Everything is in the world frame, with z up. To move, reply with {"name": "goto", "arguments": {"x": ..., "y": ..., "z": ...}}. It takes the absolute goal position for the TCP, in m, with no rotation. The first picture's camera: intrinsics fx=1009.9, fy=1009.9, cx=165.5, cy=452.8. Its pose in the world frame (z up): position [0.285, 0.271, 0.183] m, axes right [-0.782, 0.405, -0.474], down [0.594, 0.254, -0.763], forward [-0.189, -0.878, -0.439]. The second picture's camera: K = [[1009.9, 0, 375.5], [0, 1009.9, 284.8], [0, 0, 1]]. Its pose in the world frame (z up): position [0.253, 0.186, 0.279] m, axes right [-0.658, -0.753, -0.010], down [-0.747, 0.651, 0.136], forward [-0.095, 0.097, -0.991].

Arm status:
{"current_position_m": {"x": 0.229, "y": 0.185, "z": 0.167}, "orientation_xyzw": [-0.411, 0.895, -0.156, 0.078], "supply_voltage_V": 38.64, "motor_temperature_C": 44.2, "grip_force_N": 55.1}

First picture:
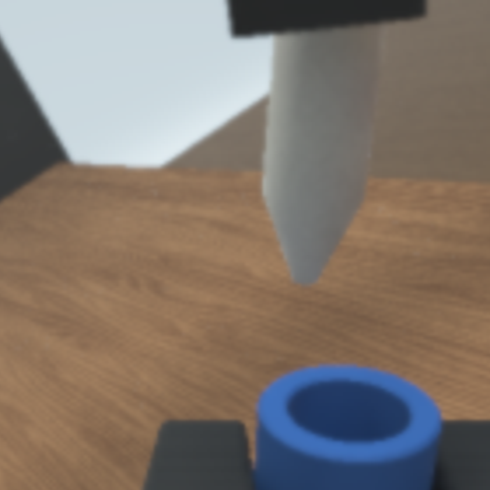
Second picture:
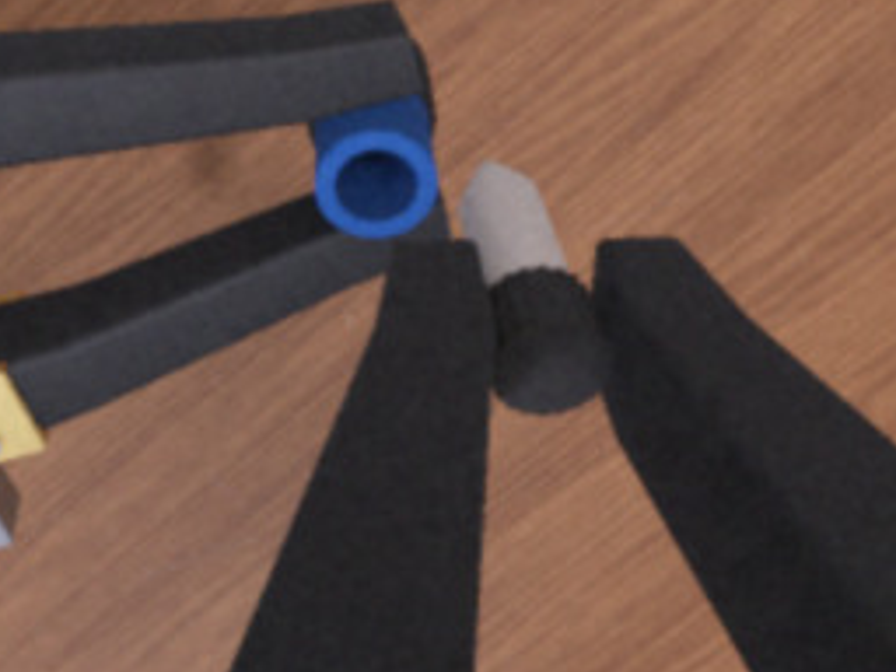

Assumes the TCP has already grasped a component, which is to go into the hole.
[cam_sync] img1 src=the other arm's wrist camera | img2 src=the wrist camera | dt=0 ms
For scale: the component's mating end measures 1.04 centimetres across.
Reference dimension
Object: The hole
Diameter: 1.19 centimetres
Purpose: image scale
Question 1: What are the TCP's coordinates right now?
{"x": 0.229, "y": 0.185, "z": 0.167}

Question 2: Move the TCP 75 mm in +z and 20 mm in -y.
{"name": "goto", "arguments": {"x": 0.229, "y": 0.165, "z": 0.242}}
